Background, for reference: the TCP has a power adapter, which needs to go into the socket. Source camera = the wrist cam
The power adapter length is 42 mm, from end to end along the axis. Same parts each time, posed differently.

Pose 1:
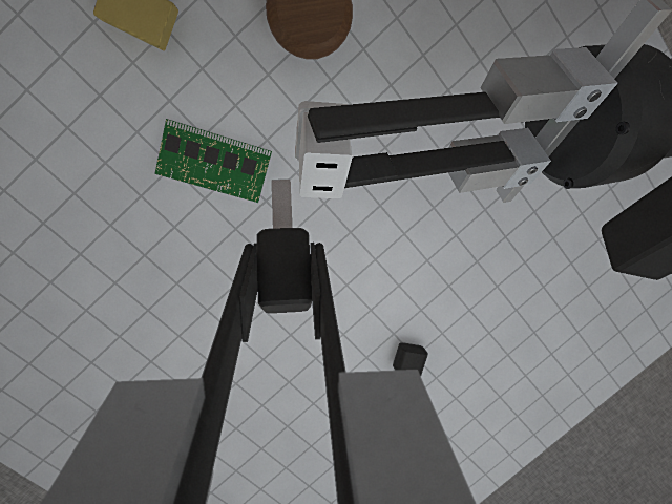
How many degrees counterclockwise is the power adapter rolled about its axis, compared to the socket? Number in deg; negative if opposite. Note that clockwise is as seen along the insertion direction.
4
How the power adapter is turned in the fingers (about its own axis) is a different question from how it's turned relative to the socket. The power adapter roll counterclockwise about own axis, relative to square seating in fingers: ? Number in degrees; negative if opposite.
0
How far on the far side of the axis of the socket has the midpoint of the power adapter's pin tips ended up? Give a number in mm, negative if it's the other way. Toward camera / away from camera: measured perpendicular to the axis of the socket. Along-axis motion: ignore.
-2
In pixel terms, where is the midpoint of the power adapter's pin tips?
(281, 187)
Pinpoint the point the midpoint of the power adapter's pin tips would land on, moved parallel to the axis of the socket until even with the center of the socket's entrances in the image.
(281, 174)
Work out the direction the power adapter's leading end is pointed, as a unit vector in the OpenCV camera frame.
[-0.07, -0.97, 0.24]

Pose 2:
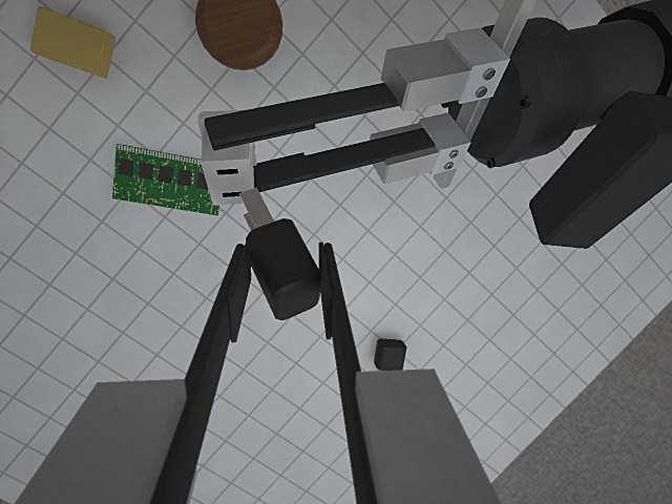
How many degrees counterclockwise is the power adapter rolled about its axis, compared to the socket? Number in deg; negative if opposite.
0
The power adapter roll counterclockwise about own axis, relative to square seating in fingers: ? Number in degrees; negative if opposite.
-1
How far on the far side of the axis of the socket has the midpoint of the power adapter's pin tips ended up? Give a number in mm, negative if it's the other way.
-2
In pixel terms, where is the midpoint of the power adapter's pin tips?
(249, 201)
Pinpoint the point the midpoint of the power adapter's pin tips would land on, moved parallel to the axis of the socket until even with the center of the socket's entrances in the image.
(248, 180)
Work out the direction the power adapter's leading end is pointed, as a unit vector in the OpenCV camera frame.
[-0.46, -0.79, 0.41]

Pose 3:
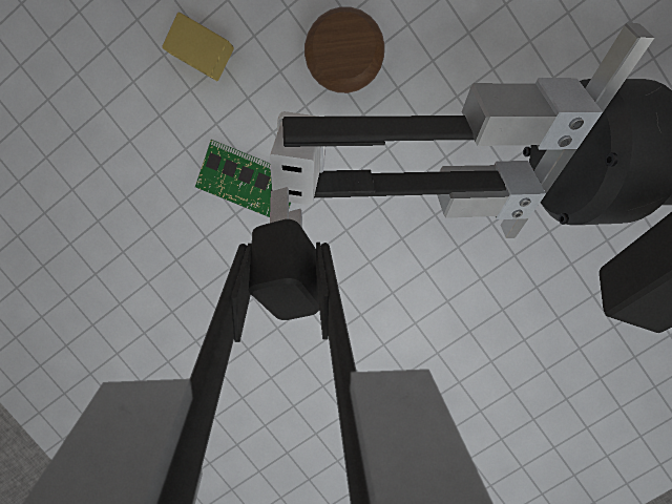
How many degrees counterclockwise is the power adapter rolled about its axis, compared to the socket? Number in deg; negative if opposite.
22
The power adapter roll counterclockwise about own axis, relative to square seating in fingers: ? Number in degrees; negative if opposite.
22
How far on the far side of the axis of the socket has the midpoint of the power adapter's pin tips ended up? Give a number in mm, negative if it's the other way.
0
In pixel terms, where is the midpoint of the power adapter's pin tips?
(286, 200)
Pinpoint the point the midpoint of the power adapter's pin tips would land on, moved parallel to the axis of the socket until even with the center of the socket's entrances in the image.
(292, 180)
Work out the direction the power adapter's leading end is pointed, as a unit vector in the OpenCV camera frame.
[-0.06, -0.83, 0.56]

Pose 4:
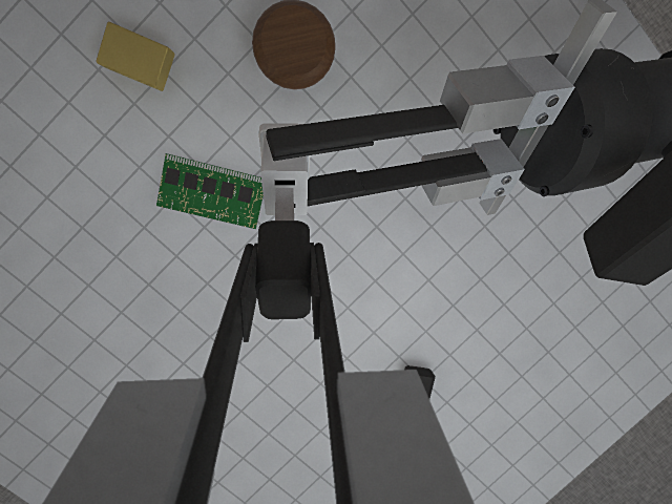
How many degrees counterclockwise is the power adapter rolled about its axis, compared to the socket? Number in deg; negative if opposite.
0
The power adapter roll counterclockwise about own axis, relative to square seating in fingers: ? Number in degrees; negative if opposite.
0
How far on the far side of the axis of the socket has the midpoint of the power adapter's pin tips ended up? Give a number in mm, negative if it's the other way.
0
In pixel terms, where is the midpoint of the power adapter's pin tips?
(285, 200)
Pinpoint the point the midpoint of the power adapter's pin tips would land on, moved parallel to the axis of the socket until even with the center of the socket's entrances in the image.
(285, 194)
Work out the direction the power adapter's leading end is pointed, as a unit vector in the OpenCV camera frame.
[-0.06, -0.83, 0.56]

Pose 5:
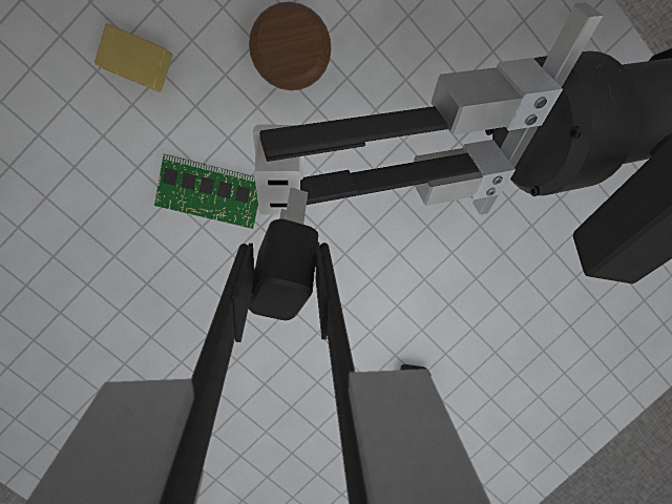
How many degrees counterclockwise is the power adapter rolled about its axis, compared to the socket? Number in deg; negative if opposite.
-17
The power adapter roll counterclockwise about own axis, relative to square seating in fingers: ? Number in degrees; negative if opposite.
-17
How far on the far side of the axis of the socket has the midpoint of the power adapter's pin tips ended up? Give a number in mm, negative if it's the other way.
-3
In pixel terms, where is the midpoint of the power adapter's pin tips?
(294, 201)
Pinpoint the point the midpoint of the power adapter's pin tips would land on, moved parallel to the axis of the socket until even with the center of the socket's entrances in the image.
(294, 190)
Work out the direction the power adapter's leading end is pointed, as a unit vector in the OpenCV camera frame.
[0.06, -0.82, 0.57]
